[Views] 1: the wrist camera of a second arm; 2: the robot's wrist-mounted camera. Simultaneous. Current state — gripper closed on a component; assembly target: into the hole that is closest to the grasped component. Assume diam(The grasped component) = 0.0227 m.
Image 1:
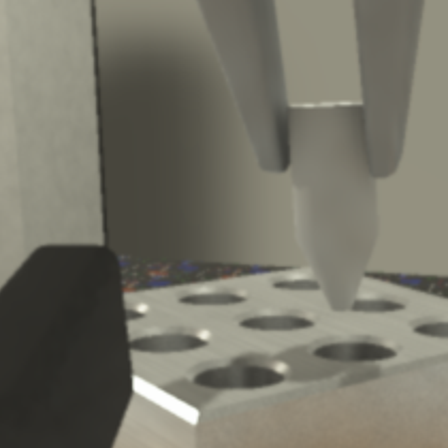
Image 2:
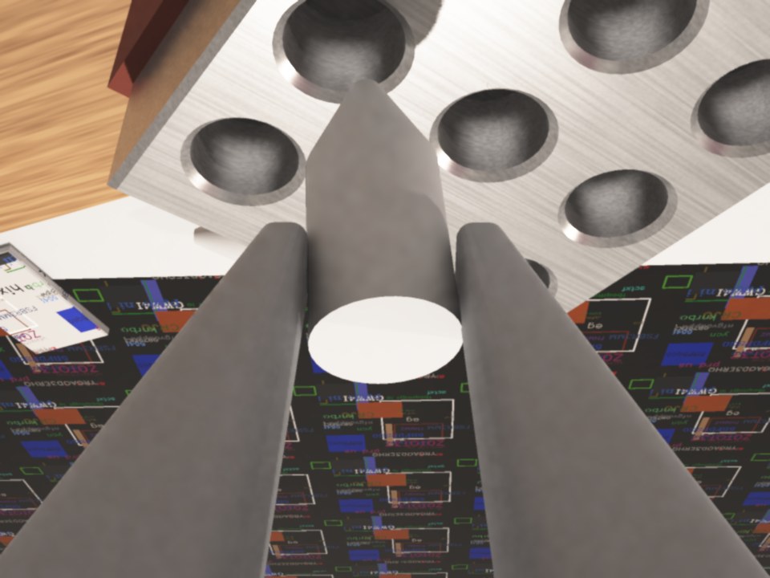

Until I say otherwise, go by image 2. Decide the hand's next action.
Swing the component's back end 4° left, pivoting on its leading end. Move the component 4.3 mm left and 0.7 mm closer to the camera. Then slide it straight in.
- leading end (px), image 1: [341, 308]
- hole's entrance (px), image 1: [354, 347]
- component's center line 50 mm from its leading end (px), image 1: [331, 125]
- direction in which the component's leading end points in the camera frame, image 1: [0.05, 0.97, 0.25]
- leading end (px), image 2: [365, 91]
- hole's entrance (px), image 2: [343, 50]
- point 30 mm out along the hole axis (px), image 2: [338, 163]
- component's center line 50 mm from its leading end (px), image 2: [383, 313]
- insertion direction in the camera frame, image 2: [0.00, -0.79, 0.61]
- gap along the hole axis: 10.5 mm
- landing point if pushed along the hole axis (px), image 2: [366, 54]
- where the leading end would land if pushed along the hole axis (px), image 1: [340, 345]
